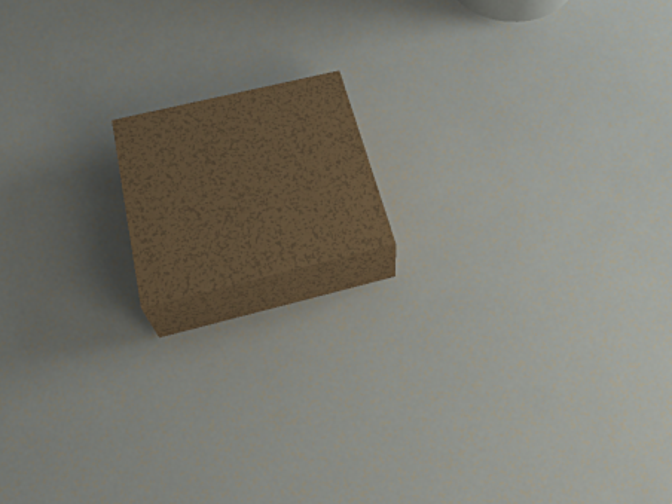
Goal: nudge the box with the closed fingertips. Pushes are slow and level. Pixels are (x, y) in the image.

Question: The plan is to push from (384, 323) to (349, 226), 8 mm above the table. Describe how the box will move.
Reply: It slides, and turns counterclockwise by about 15° (seen from above).
